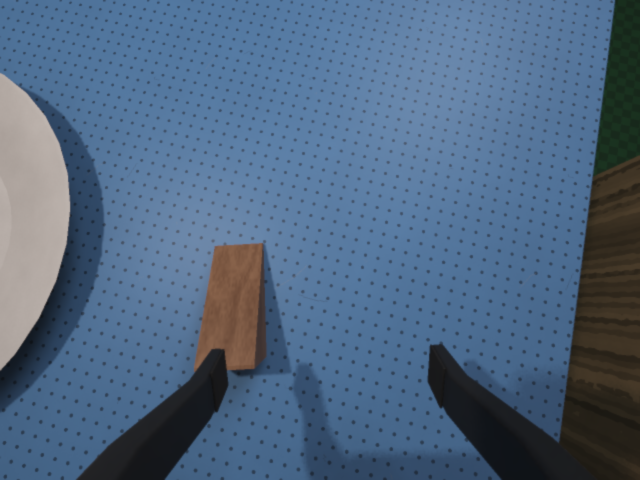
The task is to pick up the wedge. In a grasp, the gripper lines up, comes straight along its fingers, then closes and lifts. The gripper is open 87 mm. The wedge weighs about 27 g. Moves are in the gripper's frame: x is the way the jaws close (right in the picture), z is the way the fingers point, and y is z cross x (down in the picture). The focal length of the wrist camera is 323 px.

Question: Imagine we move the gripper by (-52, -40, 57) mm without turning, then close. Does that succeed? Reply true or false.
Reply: false

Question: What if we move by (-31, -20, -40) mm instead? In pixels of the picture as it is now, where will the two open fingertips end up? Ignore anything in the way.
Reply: (79, 396) and (369, 390)

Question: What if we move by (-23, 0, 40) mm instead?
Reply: (205, 322) and (362, 319)

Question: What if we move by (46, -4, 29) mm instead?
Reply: (331, 323) and (501, 319)

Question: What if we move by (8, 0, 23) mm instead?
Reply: (254, 338) and (429, 334)

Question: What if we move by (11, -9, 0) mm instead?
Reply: (249, 348) and (454, 344)

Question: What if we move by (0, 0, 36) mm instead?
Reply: (245, 325) and (407, 321)

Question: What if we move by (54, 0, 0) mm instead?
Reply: (351, 364) and (555, 360)
